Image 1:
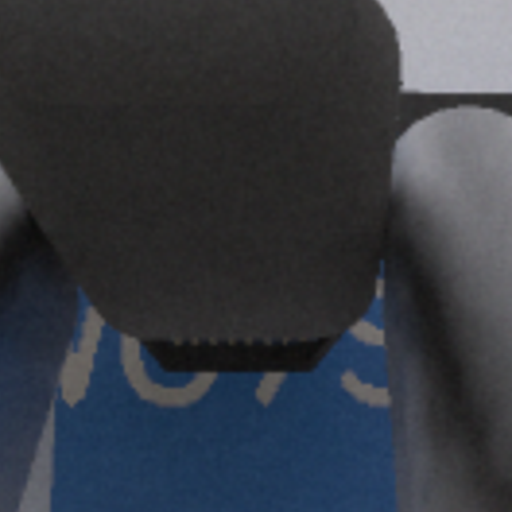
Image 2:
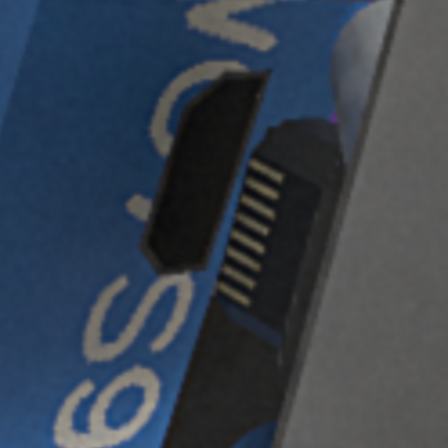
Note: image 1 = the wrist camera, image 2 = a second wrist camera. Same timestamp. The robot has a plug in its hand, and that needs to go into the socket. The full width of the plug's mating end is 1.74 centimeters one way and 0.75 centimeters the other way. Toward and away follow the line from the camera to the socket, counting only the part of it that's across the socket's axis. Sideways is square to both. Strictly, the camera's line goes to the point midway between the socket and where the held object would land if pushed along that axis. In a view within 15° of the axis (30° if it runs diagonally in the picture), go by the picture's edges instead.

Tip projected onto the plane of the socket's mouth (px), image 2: [199, 174]
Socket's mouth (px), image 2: [200, 174]
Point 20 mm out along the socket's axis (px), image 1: [245, 258]
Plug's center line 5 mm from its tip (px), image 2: [306, 242]
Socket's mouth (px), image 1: [239, 320]

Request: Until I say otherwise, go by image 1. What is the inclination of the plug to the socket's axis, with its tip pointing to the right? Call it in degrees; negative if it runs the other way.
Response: 5.1

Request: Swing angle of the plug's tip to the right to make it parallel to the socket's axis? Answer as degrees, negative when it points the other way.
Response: -5.1

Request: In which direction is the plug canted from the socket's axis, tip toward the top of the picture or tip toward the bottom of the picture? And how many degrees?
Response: Down, 0.9°
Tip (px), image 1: [241, 299]
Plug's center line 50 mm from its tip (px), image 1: [174, 23]
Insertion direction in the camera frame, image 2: [-0.66, -0.37, 0.65]
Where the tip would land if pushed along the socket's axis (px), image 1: [239, 321]
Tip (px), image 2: [261, 218]

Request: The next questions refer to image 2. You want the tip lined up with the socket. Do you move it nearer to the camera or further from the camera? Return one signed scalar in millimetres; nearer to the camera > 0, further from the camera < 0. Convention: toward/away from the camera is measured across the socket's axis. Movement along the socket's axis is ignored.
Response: 0.0

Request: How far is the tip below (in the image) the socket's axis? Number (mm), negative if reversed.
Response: 0.1
